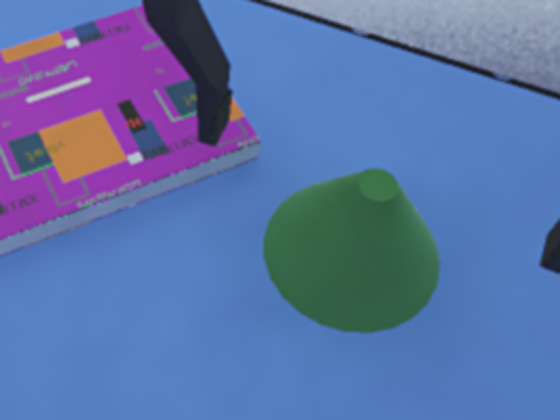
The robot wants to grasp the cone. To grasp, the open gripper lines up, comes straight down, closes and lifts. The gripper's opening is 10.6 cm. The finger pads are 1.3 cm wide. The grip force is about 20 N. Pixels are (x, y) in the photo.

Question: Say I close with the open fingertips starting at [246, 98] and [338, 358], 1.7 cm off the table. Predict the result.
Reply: A finger catches its edge, and pushes it aside.
